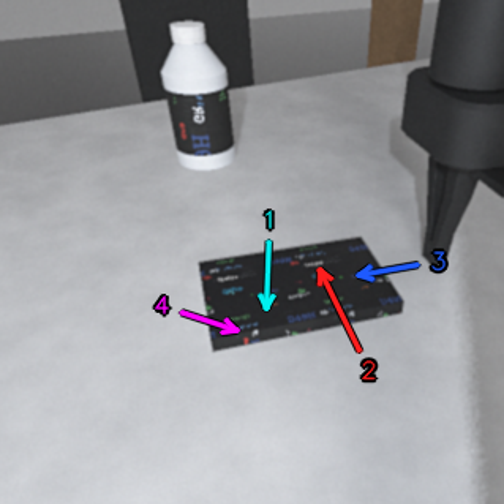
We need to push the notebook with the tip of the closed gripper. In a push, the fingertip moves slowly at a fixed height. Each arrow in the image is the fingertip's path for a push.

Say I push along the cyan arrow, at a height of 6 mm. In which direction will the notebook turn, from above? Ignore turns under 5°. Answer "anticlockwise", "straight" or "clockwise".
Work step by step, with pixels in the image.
The push goes from (268, 242) to (266, 308).
In the image, it goes mostly down.
The center of mass is at (296, 286).
The push's line passes left of the center of mass.
Pushing down, left of the center of mass, turns it counterclockwise.
Answer: anticlockwise
